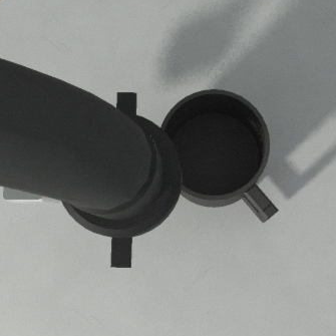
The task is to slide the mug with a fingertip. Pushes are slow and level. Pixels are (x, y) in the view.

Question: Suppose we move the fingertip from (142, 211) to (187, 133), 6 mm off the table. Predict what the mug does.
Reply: It slides, and turns clockwise by about 55° (seen from above).

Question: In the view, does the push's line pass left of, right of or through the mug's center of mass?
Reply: Left of it

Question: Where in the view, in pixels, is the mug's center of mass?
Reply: (218, 158)
